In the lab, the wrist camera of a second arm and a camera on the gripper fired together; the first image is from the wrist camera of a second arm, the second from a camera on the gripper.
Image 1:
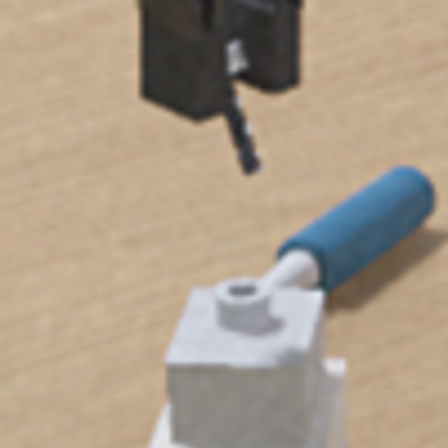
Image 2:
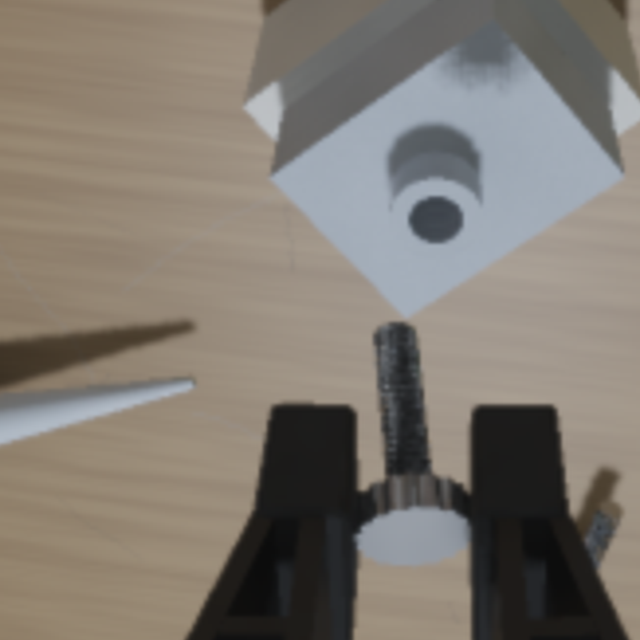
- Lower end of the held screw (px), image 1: (253, 172)
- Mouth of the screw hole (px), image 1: (242, 290)
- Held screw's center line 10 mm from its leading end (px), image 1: (233, 114)
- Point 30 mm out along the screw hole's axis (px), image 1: (232, 117)
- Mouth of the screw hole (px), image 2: (436, 219)
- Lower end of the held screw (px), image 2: (395, 334)
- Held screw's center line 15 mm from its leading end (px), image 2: (409, 479)
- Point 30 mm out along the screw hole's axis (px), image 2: (435, 411)
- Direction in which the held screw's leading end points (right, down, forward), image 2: [-0.09, -0.76, 0.65]
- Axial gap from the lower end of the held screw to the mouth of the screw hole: 19.6 mm
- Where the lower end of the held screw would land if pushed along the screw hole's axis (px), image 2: (399, 216)
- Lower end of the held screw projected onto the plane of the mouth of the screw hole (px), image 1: (259, 284)

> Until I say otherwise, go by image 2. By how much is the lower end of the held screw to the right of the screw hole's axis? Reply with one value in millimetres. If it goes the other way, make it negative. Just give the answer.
-3.6

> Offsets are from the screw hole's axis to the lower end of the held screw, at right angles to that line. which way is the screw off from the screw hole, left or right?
left

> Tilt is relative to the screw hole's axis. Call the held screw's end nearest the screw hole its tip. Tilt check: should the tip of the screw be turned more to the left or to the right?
right

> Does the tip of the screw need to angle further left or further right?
Further right

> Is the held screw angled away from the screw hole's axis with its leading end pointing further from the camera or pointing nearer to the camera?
Nearer

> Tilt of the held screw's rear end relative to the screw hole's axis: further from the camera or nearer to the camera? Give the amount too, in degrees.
17.0 deg further

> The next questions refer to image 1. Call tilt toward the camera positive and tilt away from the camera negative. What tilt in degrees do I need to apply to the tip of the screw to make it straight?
-9.1°

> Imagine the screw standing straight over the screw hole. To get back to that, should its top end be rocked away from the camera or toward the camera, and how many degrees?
Toward the camera, 9.1 degrees.

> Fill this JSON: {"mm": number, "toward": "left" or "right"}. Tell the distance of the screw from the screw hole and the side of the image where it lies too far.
{"mm": 2.9, "toward": "right"}
